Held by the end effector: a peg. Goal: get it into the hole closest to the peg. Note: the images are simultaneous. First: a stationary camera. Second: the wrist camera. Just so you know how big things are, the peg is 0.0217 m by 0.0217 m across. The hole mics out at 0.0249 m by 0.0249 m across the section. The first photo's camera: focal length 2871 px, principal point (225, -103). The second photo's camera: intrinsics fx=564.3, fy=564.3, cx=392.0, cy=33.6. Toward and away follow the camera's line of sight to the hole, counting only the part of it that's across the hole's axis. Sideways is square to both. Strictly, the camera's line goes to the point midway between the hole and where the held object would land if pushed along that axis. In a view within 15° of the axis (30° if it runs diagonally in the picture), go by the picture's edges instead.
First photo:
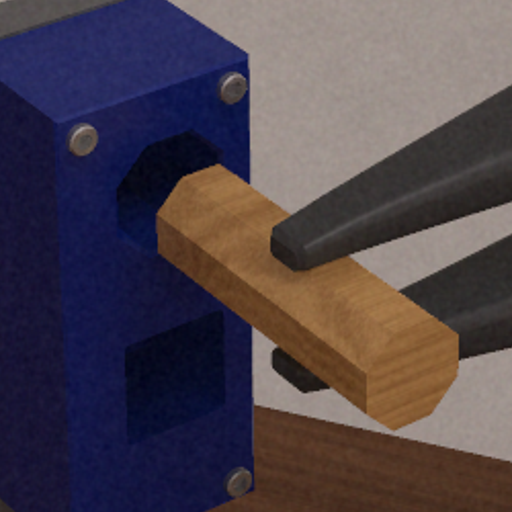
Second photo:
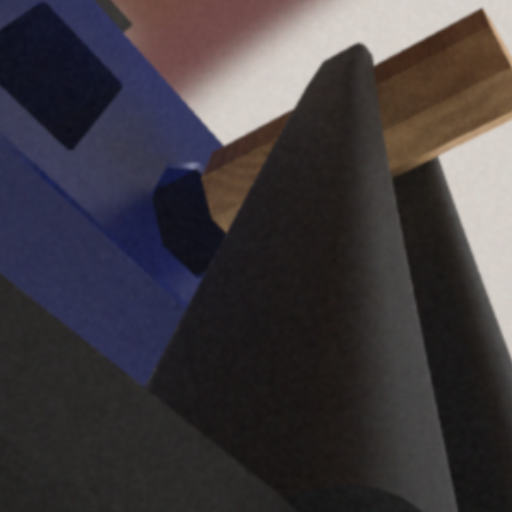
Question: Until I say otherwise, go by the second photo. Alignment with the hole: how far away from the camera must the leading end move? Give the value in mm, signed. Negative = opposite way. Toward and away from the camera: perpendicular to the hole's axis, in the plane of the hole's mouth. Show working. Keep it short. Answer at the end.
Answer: The second photo: leading end at (237, 196), hole at (198, 216)
The first photo: leading end at (201, 216), hole at (171, 193)
Let g be the gap along the axis, d the offset away from the second photo's camera, and s the offset downward in the second photo
s ≈ 0.0 mm
In the second photo it looks 9.0 mm out along the axis: 0.81 g + 0.59 d = 9.0
In the first photo it looks 7.7 mm out along the axis: 0.69 g - 0.69 d - 0.21 s = 7.7
Solving: g = 11.1 mm, d = 0.0 mm
Answer: 0.0
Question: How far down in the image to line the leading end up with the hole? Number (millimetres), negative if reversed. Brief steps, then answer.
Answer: Leading end at (237, 196), hole at (198, 216)
Gap along the axis ≈ 11.2 mm
Pushed straight in, it lands at (198, 216)
Its miss has a component of 0.0 px down in the image
Scale that way ≈ 4.33 px/mm
Offset = 0.0 / 4.33 = 0.0 mm
Answer: 0.0
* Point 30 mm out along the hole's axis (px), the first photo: (255, 256)
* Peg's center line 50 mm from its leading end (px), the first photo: (349, 327)
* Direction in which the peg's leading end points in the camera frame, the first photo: [-0.57, -0.34, 0.75]
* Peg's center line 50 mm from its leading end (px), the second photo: (427, 99)
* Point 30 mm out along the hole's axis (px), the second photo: (305, 162)
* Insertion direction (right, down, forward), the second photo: [-0.86, 0.47, 0.20]
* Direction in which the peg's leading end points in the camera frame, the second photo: [-0.86, 0.47, 0.20]
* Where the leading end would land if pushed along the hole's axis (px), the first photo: (171, 193)
